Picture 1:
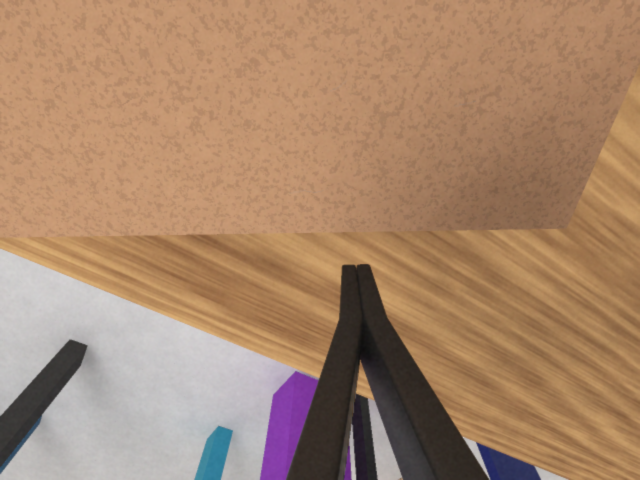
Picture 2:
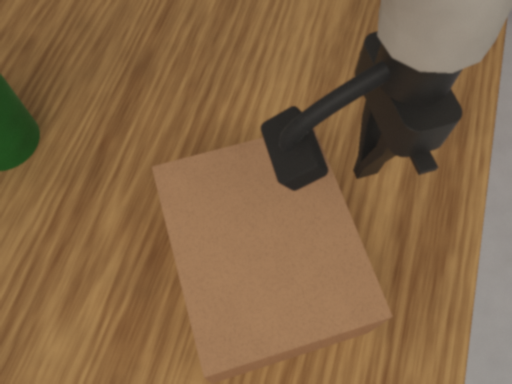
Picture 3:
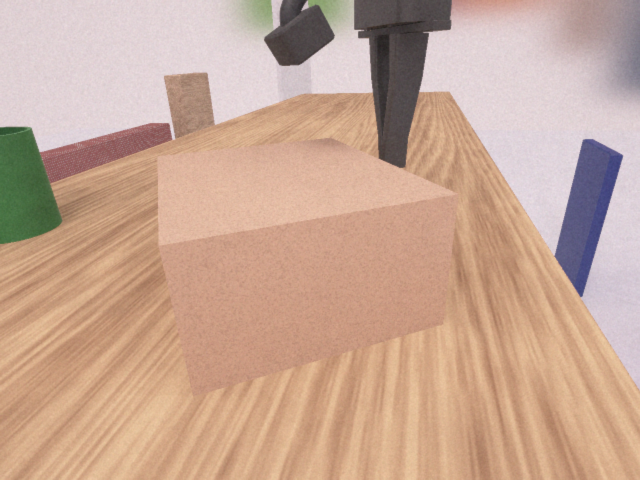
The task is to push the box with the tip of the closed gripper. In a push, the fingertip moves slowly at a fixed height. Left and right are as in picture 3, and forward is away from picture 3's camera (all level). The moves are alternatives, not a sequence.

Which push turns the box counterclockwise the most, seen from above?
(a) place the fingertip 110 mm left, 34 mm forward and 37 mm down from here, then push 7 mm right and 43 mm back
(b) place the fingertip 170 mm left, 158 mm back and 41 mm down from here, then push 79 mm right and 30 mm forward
(b)

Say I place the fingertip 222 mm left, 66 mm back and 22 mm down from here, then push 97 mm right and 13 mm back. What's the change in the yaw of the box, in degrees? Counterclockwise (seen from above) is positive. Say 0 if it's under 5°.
0

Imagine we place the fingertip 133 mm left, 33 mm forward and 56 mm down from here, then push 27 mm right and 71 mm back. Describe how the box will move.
It slides along with almost no turn.
